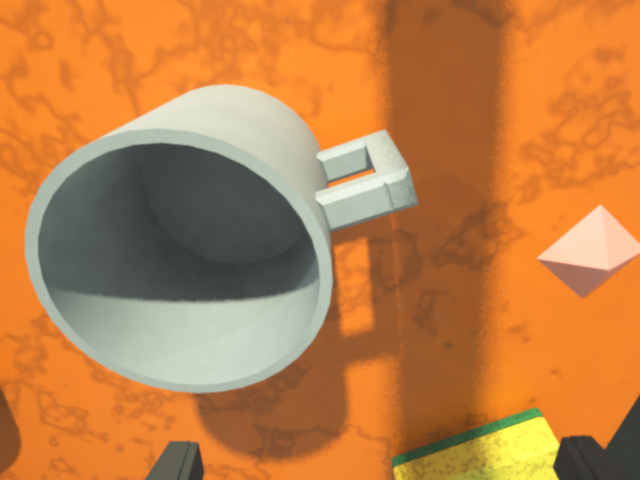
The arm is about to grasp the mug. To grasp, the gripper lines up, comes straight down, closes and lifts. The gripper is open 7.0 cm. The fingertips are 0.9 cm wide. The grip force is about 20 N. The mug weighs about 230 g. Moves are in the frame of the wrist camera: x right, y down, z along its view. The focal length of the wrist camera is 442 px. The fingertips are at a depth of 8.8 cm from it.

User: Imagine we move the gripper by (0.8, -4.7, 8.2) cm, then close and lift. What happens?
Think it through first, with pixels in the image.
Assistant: Open fingertips: (281, 229) and (463, 225)
Their height above the table: 3.7 cm
Way in: clear.
The fingers overlap it by 4.7 cm from their tips.
Width at the pads: 0.3 cm
Once gripped, the pads press on it head-on.
Weight: about 230 g
Center of mass: (231, 208), 3.6 cm horizontally from the middle of where it's gripped
The pads can hold that.
Answer: It's held firmly, and lifts cleanly.
